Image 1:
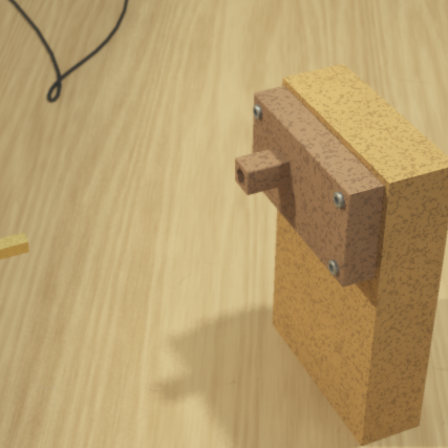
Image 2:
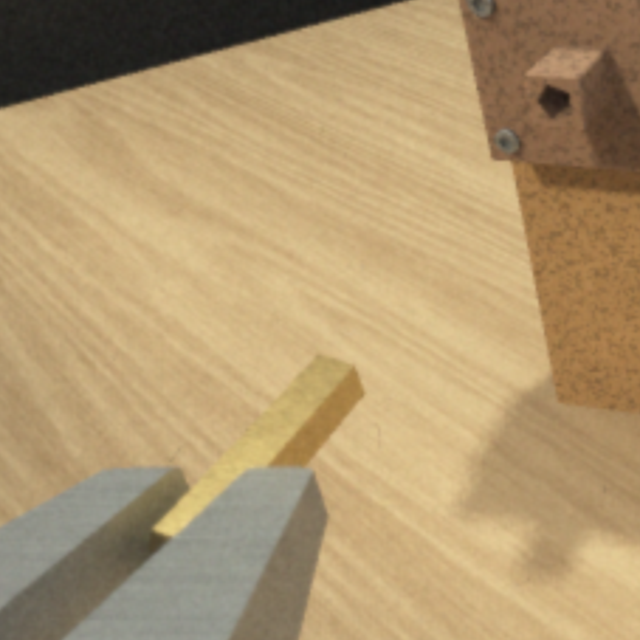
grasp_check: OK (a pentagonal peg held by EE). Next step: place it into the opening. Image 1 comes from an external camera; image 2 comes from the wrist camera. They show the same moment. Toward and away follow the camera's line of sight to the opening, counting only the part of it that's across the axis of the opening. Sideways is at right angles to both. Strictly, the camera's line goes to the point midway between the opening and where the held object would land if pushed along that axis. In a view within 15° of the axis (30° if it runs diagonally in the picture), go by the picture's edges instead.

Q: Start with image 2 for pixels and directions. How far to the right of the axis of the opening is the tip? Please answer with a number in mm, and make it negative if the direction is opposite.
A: 3.9
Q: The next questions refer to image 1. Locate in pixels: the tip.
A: [26, 242]
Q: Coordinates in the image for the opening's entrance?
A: [241, 176]
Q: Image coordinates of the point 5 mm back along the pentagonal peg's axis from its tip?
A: [12, 245]
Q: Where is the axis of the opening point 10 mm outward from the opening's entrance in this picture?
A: [216, 182]
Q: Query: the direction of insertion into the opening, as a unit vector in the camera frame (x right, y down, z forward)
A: [0.92, -0.22, 0.33]
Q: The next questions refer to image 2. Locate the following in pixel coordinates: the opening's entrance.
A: [555, 102]
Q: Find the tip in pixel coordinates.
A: [337, 377]
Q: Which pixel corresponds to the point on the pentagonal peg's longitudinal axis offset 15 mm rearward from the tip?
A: [261, 463]
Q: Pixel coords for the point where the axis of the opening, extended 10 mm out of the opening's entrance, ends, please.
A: [535, 123]
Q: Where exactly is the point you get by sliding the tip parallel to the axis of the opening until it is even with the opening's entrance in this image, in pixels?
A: [581, 106]
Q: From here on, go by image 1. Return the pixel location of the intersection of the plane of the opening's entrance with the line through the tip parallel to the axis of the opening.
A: [247, 184]
